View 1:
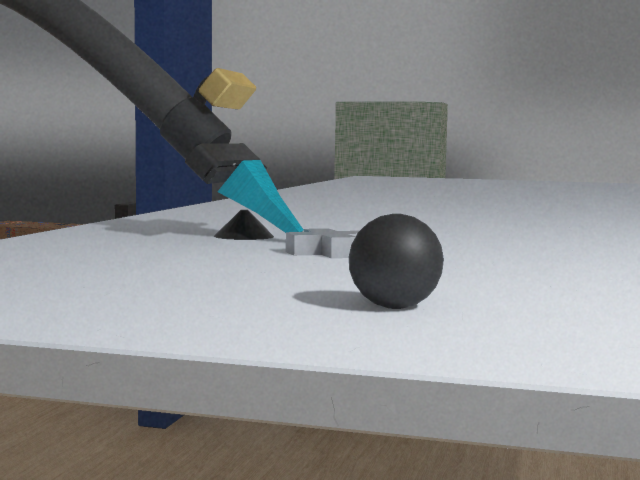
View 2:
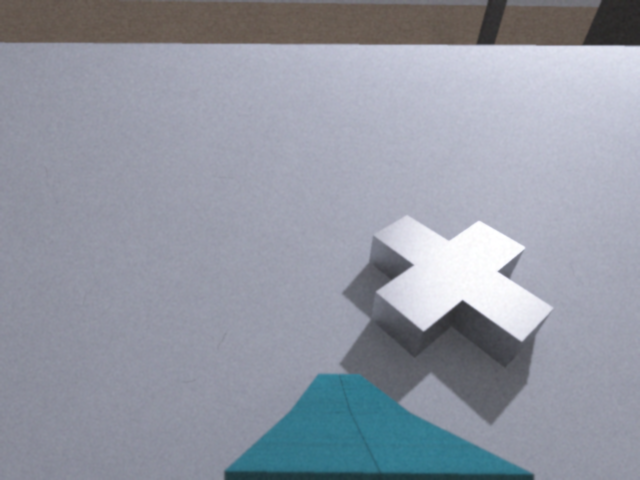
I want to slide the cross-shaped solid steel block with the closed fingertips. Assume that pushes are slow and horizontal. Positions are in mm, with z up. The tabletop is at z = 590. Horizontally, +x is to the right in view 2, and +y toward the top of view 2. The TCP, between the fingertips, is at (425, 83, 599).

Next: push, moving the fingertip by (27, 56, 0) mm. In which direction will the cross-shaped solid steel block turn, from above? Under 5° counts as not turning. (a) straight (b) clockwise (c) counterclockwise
b

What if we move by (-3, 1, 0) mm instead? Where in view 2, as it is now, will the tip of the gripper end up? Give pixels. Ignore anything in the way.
(330, 383)
